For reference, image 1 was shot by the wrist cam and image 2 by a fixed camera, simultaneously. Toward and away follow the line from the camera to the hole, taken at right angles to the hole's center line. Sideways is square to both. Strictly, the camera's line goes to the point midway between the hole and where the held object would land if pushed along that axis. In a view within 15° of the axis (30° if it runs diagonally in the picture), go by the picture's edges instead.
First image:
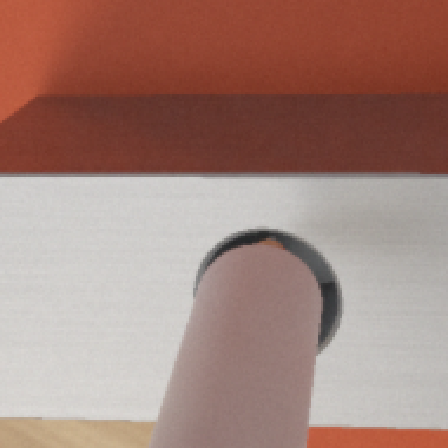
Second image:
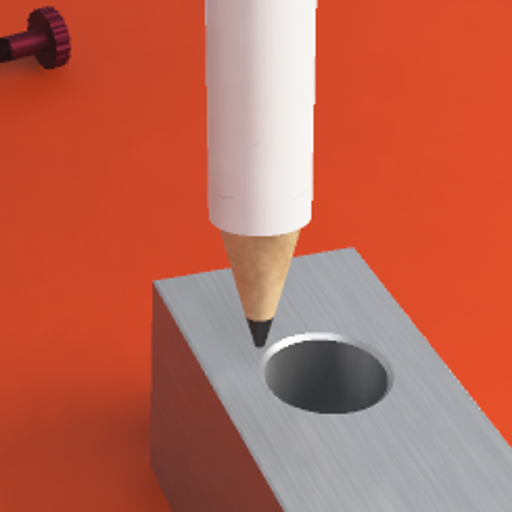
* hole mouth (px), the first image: (267,299)
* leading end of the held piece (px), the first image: (272,241)
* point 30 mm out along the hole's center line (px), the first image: (204,408)
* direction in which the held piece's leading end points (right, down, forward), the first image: [0.00, -0.26, 0.97]
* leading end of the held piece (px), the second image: (259,345)
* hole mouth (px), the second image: (326,372)
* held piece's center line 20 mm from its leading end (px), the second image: (260,208)
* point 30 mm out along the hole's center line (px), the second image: (346,182)
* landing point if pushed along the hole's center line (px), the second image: (257,374)
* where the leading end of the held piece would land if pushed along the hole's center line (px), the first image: (281,227)
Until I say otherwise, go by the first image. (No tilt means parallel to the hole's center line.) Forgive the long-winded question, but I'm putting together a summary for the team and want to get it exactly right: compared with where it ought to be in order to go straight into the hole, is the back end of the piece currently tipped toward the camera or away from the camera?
Toward
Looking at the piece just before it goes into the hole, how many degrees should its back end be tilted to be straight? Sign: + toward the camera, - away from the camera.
-5°
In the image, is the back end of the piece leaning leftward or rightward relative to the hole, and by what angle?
Rightward, 7°
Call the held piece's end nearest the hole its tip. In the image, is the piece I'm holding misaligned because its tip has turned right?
No
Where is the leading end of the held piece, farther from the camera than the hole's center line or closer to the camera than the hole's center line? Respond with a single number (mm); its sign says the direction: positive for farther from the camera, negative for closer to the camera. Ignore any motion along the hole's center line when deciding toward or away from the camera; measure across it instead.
-9
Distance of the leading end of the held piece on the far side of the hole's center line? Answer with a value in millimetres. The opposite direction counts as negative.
-9
